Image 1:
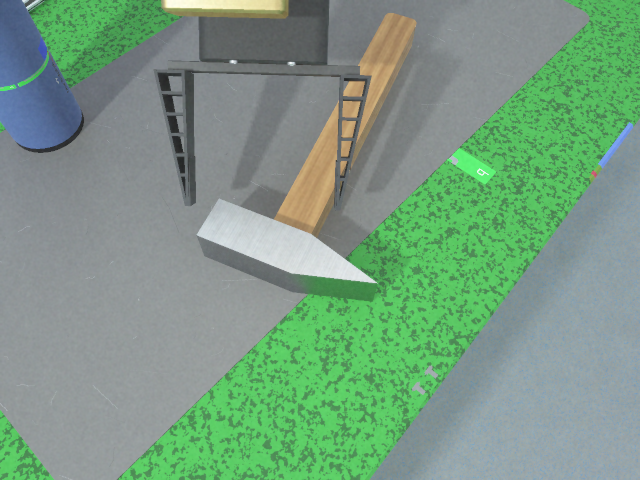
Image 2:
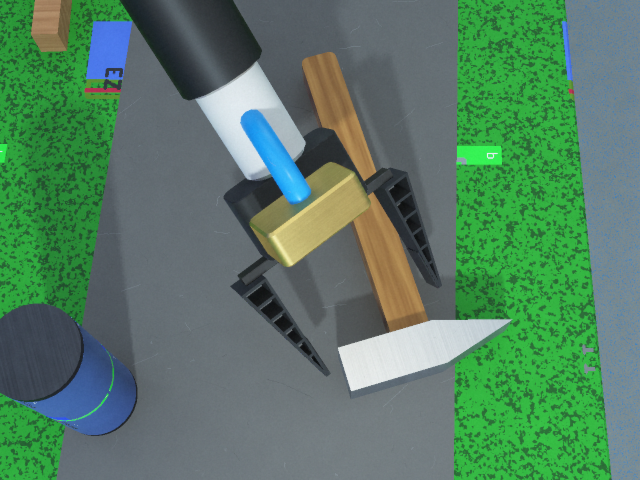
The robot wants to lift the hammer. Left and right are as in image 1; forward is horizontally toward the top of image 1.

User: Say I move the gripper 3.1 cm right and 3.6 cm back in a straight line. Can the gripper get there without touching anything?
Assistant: No.
